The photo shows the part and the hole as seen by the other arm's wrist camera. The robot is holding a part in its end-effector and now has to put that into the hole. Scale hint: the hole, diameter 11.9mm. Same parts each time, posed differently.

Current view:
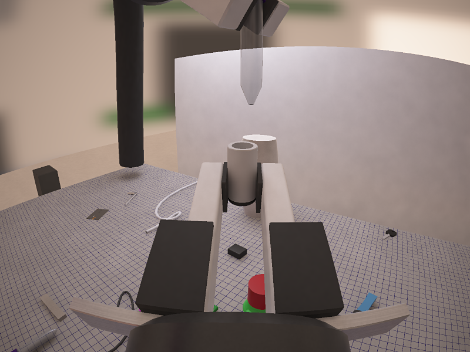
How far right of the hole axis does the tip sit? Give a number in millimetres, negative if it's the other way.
4.2

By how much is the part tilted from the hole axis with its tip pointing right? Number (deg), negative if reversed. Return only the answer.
0

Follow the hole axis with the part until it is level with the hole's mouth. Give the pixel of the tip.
(250, 145)

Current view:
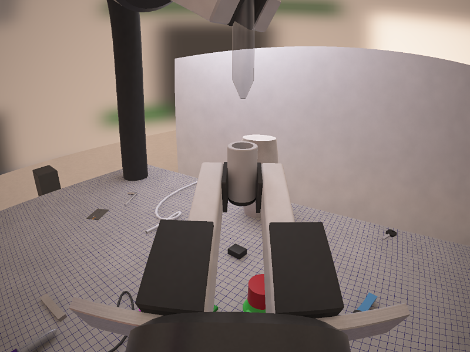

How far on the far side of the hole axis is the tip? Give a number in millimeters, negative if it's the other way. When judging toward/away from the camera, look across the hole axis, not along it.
0.0

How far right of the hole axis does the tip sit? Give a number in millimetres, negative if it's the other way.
0.0

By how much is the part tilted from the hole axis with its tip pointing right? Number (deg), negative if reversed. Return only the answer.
0

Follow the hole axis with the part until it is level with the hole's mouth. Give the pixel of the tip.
(242, 145)

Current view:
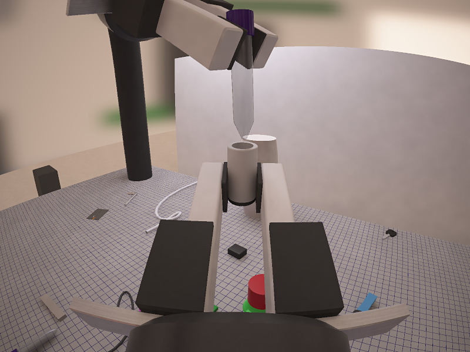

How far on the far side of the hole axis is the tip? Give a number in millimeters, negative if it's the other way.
1.1

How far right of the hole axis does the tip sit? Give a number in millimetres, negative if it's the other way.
0.9

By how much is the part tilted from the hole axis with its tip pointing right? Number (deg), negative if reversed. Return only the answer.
2

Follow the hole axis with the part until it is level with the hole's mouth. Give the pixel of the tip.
(244, 144)

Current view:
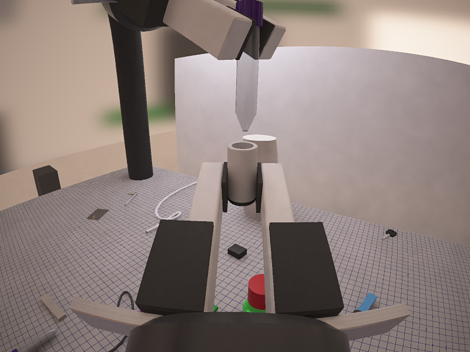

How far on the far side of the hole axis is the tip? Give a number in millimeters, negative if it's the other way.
-1.2

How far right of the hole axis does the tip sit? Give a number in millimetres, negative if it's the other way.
1.3

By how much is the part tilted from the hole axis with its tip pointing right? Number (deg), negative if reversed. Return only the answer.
-2

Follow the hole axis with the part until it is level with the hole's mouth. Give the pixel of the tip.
(244, 146)

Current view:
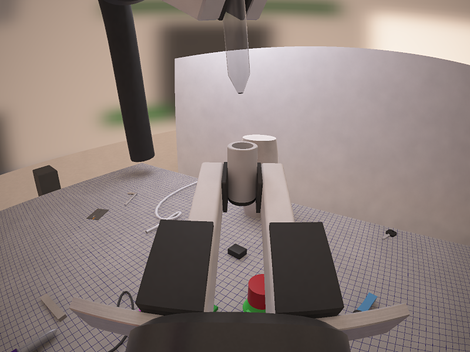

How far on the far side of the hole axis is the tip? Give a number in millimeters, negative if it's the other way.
-1.8

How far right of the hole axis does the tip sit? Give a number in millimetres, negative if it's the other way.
-1.3

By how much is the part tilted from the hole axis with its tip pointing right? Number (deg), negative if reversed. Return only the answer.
4

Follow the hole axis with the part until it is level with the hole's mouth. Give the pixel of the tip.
(240, 146)

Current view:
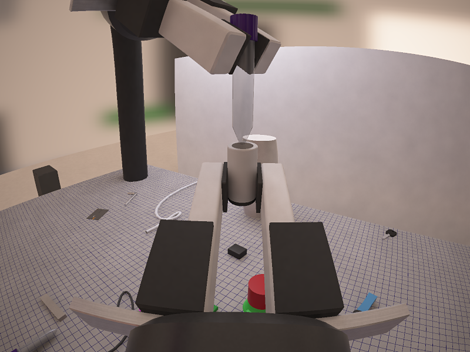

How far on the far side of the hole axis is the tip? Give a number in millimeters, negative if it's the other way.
-0.3

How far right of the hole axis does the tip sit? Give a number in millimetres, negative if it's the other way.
-0.2

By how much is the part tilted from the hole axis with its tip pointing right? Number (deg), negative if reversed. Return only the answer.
0

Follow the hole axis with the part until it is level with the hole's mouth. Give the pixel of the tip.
(242, 145)

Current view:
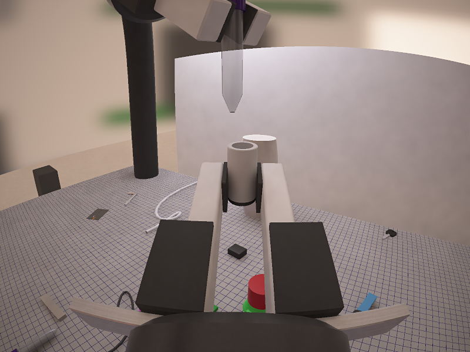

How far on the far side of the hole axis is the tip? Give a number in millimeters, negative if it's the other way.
4.2

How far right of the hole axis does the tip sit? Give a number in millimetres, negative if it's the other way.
-5.6

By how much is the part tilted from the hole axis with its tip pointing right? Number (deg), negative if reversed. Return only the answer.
0

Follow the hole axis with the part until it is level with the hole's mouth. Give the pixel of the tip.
(232, 143)

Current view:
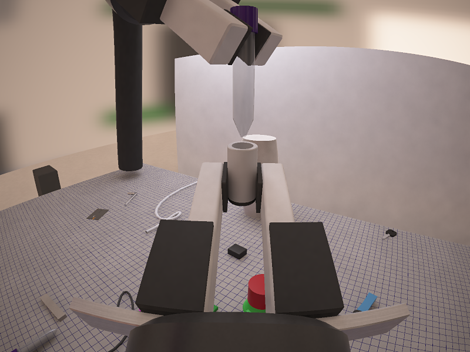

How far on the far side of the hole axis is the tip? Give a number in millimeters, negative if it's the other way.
-0.2

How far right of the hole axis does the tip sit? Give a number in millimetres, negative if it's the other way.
0.3

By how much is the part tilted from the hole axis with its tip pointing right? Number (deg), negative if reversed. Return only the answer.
0

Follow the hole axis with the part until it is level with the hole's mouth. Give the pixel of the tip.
(243, 145)
